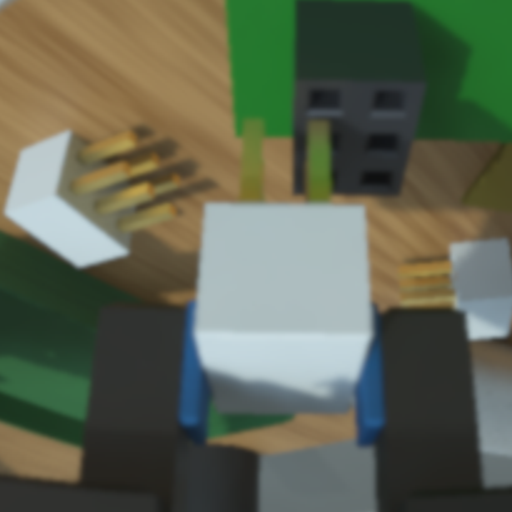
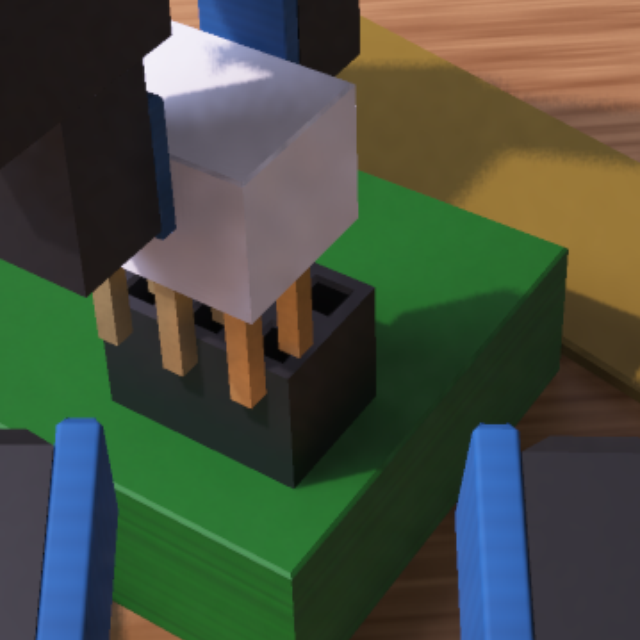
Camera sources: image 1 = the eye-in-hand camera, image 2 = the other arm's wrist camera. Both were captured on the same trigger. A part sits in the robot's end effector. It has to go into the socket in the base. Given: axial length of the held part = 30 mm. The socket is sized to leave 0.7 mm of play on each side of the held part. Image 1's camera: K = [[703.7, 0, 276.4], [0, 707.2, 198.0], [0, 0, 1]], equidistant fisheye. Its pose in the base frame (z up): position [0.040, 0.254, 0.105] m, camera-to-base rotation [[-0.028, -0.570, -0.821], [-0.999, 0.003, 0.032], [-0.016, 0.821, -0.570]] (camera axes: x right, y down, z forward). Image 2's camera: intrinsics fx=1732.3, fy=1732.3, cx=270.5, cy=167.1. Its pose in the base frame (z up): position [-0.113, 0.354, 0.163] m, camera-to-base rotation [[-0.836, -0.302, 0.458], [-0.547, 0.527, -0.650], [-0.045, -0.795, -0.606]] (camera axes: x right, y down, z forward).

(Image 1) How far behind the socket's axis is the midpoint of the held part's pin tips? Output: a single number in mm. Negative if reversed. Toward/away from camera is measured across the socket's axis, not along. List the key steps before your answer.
Image 1: tip at [285, 165], socket at [353, 144]
Image 2: tip at [205, 340], socket at [235, 289]
Let g be the gap along the axis, d the offset away from image 1's camera, and s the offset to the right in image 1
s ≈ -9.1 mm
In image 1 it looks 2.2 mm out along the axis: 0.78 g + 0.63 d + 0.04 s = 2.2
In image 2 it looks -4.7 mm out along the axis: 0.75 g - 0.38 d + 0.54 s = -4.7
Solving: g = 1.4 mm, d = 2.3 mm
Answer: 2.3
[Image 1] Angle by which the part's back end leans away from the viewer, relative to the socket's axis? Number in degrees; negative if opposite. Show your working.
If it were straight, the part would be seen about 53° from end-on
It's seen about 53° from end-on
Its back end leans 53 - 53 = 0°
Answer: 0
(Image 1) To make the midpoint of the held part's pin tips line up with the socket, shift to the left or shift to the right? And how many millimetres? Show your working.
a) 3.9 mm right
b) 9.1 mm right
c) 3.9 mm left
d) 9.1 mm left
Tip at [285, 165], socket at [353, 144]
Gap along the axis ≈ 1.4 mm
Pushed straight in, it lands at [285, 157]
Its miss has a component of 68.1 px to the left
Scale that way ≈ 7.52 px/mm
Offset = 68.1 / 7.52 = 9.1 mm
Answer: b
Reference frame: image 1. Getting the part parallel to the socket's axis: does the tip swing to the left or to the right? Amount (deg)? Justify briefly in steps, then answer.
Tip at [285, 165]
30 mm back along its center line: [282, 381]
If it were straight, that would be at [282, 381]
The difference has a component of 0.0 px to the left
At about 8.97 px/mm, that's 0.0 / 8.97 = 0.0 mm
Its back end leans asin(0.0 / 30) = 0° that way
Answer: 0 deg
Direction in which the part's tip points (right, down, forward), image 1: [0.02, -0.82, 0.57]
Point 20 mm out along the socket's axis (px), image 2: [223, 132]
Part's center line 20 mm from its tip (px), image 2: [190, 178]
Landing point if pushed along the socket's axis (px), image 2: [206, 351]
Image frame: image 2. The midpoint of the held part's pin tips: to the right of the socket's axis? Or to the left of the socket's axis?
Left
